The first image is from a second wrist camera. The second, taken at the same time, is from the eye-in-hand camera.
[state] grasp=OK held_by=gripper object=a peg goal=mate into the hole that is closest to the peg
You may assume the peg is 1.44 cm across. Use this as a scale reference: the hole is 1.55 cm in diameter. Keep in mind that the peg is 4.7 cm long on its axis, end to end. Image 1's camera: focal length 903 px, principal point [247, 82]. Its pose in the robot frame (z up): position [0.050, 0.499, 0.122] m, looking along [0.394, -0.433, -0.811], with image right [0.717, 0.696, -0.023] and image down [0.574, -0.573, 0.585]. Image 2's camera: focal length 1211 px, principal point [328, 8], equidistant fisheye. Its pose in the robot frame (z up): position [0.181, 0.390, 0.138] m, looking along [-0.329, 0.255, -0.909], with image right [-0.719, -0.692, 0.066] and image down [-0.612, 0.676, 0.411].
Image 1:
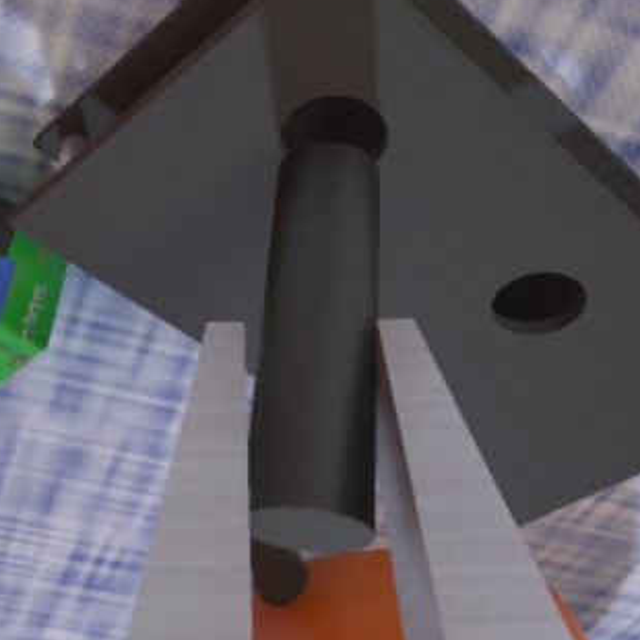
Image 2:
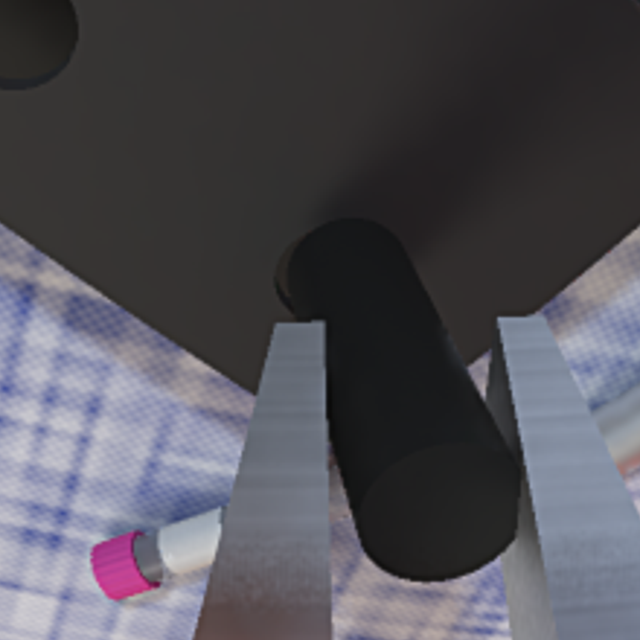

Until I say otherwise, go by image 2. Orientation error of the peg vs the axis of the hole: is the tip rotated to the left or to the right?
left
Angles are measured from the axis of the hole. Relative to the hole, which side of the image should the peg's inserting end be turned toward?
Right
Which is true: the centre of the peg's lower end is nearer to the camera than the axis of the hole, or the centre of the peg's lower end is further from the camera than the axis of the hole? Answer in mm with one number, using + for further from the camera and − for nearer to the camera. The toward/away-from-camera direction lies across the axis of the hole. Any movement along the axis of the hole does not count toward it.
-3.2
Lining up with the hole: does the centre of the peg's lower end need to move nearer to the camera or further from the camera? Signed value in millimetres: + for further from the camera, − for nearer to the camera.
3.2
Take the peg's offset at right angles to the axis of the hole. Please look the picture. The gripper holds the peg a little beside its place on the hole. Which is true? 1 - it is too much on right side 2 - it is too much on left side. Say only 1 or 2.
1
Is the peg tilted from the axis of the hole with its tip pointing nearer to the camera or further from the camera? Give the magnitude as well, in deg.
further, 10.9°
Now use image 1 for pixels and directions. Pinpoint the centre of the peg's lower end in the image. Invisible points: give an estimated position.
[328, 174]
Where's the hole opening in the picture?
[333, 138]
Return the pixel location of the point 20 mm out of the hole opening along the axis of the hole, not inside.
[342, 240]
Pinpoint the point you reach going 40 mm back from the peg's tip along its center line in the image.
[310, 461]
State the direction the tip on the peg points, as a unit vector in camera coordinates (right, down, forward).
[0.11, -0.73, 0.67]
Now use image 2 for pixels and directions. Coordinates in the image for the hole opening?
[339, 277]
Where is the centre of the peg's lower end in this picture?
[347, 274]
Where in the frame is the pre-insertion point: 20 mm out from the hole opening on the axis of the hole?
[352, 389]
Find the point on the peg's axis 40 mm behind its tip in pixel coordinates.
[424, 467]
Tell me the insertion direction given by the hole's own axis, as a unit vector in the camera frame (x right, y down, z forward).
[-0.07, -0.41, 0.91]
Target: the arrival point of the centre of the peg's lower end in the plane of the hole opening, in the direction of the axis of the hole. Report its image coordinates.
[345, 255]
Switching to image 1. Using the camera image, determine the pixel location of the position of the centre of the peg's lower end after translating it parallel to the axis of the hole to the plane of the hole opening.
[327, 156]
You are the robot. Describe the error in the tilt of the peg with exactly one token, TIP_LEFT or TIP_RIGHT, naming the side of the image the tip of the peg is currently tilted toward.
TIP_RIGHT
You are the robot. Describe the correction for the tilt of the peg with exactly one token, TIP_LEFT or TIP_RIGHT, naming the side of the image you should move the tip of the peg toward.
TIP_LEFT
